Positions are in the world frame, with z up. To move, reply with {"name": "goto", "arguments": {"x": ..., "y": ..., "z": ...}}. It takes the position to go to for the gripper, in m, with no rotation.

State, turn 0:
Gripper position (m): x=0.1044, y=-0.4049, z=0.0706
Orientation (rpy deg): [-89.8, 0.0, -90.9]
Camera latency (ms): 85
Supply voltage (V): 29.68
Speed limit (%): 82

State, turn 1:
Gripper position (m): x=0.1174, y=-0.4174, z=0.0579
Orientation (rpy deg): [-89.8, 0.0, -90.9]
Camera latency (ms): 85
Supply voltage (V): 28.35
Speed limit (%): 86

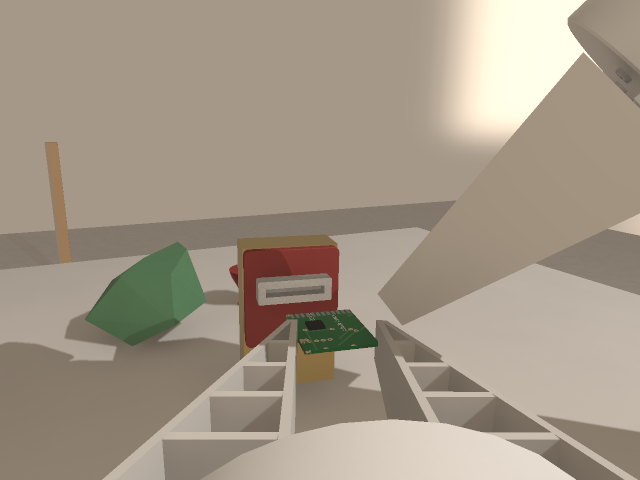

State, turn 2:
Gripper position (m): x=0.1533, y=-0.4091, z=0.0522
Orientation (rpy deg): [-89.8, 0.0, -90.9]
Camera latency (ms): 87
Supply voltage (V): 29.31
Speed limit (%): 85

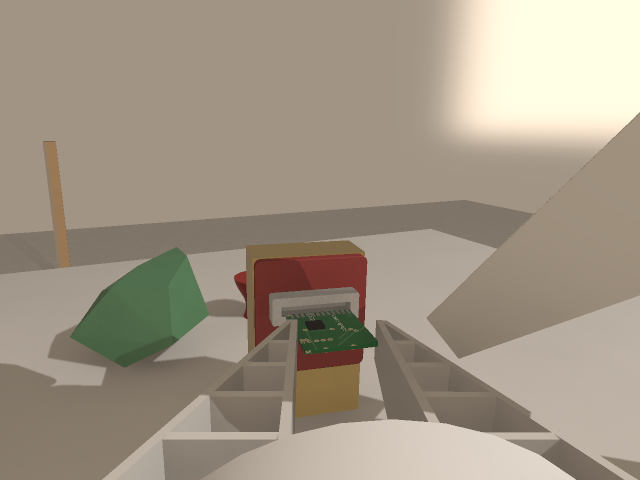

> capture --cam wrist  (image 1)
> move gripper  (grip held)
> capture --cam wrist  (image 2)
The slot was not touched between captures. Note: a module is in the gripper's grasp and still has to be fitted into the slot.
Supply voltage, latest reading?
29.31 V
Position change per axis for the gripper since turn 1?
x=0.0359, y=0.0083, z=-0.0057
